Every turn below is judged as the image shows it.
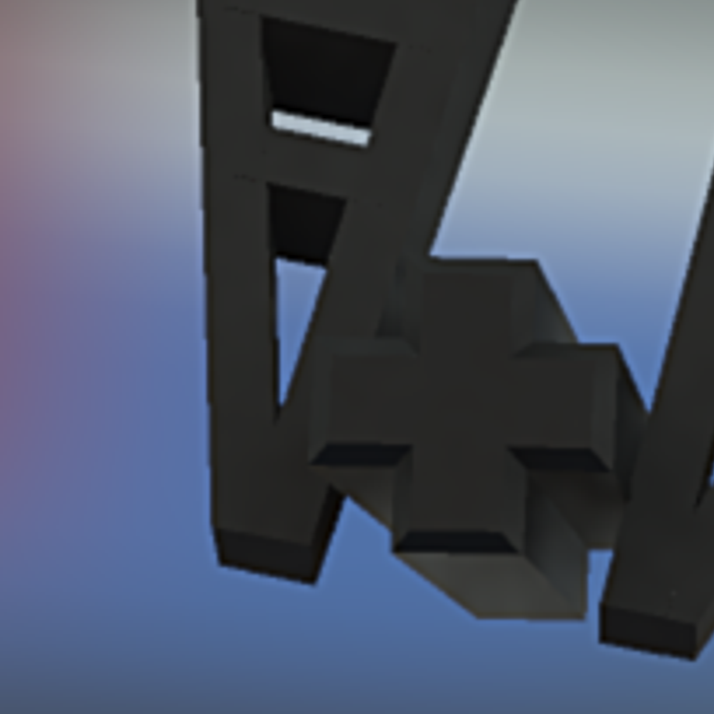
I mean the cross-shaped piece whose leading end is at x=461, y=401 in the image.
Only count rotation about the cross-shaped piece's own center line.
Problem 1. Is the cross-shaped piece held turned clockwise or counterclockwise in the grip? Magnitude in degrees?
10 degrees counterclockwise

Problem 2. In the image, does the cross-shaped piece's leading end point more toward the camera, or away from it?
Toward

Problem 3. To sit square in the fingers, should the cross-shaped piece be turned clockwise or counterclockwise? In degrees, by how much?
10 degrees clockwise
